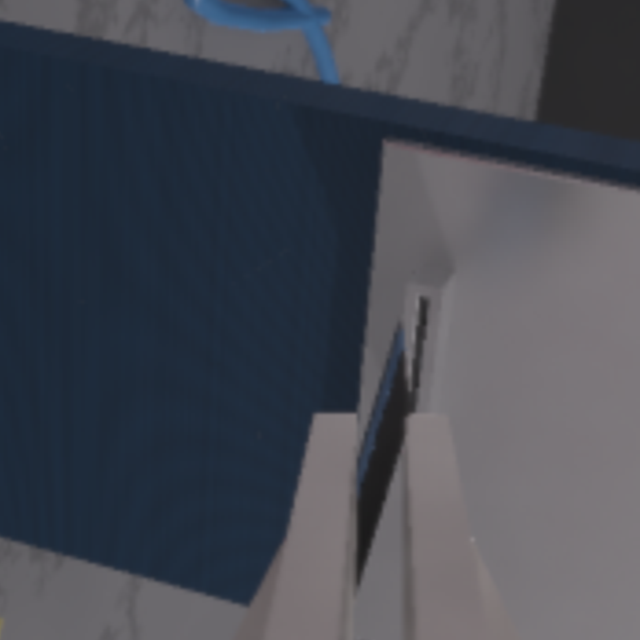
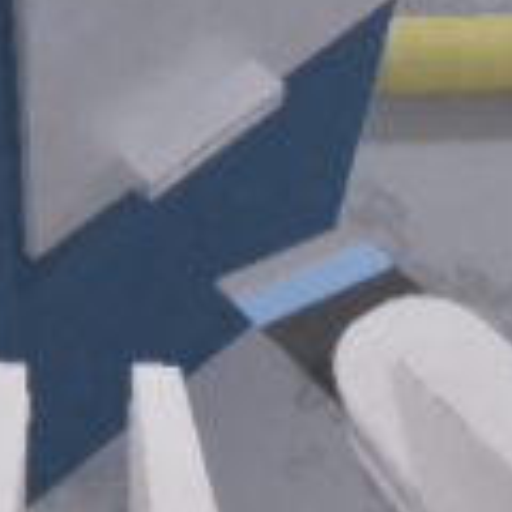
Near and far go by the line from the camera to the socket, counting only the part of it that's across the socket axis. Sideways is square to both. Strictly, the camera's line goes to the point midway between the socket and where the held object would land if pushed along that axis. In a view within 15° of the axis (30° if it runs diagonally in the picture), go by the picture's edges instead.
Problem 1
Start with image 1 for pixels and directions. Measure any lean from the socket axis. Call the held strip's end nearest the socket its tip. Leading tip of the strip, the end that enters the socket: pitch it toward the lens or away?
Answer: Toward the lens

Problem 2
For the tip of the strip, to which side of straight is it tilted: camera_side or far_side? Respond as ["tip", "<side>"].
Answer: ["tip", "far_side"]

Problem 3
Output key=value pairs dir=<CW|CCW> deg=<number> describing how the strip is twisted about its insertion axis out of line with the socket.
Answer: dir=CW deg=9

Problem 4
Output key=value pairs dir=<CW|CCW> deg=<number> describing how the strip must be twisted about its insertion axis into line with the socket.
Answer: dir=CCW deg=9

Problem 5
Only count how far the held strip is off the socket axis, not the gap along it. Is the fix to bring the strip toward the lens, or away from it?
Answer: Away from the lens, 6 mm.

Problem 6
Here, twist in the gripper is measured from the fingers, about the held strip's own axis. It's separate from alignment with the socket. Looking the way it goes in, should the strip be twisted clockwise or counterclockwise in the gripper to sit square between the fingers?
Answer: It should be twisted counterclockwise in the gripper.

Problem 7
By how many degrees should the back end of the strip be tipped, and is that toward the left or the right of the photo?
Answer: 13°, toward the left.

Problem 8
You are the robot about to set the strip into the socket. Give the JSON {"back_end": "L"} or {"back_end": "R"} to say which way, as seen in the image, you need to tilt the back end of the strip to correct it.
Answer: {"back_end": "L"}

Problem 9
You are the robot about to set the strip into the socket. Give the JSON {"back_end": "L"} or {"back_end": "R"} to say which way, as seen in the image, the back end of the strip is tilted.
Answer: {"back_end": "R"}
